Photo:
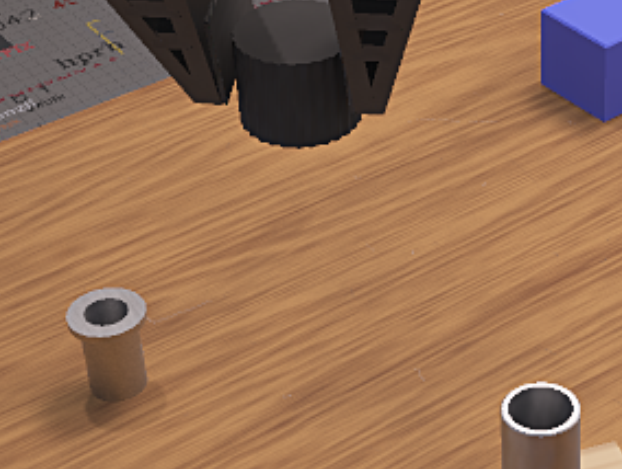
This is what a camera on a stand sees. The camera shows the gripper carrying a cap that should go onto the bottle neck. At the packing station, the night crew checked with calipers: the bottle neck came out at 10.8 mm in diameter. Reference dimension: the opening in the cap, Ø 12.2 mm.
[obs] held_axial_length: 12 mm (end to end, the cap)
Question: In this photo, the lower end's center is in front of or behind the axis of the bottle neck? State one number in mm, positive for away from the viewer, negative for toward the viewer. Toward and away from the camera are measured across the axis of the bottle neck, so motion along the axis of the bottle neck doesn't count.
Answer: 19
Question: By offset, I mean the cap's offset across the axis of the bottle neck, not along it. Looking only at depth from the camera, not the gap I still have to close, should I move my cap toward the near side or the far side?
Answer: Toward the near side.
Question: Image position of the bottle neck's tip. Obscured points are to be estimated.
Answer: (540, 408)
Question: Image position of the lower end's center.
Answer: (301, 113)
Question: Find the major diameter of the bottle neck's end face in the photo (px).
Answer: 80 px
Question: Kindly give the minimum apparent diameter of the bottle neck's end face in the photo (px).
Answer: 54 px
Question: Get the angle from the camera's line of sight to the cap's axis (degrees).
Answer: 57°
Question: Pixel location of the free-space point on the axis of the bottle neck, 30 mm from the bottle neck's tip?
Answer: (539, 227)
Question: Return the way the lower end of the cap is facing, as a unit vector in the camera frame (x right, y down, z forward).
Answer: [-0.02, 0.79, 0.61]
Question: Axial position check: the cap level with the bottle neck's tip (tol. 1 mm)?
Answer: No
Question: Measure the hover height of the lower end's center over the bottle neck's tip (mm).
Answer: 36 mm
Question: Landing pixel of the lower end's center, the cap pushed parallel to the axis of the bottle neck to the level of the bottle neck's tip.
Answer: (322, 330)
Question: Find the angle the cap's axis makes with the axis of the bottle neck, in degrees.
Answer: 1°
